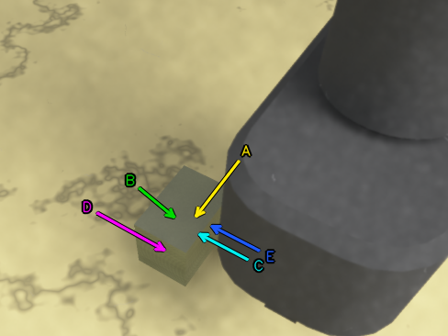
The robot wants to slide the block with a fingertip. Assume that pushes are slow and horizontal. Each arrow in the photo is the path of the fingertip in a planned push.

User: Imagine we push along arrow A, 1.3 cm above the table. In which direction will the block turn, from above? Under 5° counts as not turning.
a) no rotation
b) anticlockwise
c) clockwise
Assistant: a
